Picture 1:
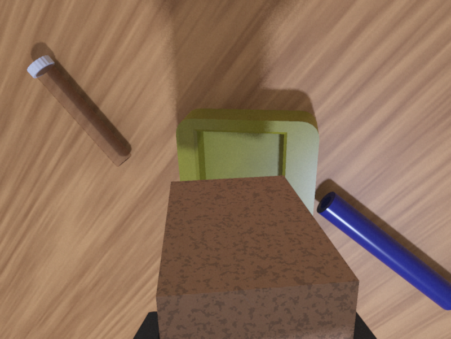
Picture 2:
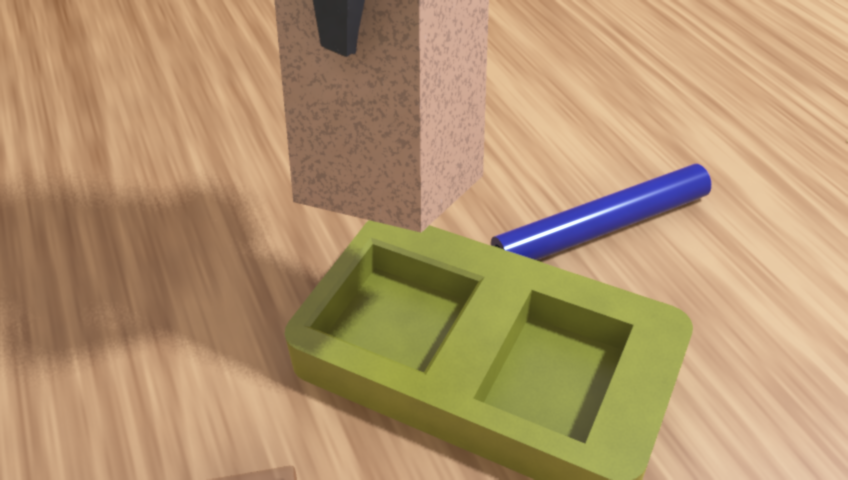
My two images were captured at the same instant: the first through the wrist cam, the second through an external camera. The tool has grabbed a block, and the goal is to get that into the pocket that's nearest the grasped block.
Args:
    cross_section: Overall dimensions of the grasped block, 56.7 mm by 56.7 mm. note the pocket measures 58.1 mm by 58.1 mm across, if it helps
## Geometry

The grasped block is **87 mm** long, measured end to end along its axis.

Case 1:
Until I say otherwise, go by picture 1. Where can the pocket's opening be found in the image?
(239, 173)
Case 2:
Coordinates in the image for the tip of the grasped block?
(229, 229)
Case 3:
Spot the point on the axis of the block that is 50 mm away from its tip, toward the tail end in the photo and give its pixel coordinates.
(242, 289)
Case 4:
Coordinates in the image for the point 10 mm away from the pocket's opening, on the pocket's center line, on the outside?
(237, 180)
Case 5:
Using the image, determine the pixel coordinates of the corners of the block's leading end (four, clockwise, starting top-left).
(170, 181), (283, 175), (281, 271), (178, 279)
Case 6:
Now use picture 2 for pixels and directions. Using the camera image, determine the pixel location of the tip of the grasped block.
(391, 188)
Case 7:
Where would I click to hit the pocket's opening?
(396, 300)
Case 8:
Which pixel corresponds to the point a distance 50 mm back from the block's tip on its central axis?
(387, 68)
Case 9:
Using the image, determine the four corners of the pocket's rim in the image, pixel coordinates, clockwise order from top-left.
(372, 241), (479, 278), (423, 369), (309, 324)
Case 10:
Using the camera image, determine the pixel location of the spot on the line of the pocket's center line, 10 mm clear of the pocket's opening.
(394, 286)
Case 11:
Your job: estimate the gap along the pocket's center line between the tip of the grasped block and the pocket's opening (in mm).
66 mm
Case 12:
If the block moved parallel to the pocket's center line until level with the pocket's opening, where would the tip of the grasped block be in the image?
(399, 294)
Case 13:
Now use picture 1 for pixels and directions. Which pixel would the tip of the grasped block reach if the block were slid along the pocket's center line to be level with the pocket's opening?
(245, 173)
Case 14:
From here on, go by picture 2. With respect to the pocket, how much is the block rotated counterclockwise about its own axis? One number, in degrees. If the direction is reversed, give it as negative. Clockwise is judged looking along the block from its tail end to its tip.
0
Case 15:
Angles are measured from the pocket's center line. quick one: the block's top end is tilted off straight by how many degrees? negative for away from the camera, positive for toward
-17°
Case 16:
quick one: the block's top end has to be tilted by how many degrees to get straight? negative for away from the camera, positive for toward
+17°
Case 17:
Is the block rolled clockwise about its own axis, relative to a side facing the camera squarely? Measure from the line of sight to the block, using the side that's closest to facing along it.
Yes
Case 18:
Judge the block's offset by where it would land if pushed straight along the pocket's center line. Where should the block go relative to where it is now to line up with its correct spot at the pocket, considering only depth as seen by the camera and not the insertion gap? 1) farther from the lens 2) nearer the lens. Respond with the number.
2
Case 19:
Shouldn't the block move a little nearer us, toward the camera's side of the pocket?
Yes
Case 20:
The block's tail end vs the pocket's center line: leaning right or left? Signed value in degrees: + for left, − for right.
-3
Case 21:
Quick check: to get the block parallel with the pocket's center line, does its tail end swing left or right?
Left
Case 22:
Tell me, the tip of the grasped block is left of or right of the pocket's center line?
Right
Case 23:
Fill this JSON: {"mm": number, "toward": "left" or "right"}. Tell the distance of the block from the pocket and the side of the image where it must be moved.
{"mm": 2, "toward": "left"}
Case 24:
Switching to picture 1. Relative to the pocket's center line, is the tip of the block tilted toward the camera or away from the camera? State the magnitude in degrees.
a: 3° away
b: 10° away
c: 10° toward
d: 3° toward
b
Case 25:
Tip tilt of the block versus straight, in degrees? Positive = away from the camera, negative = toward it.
+10°
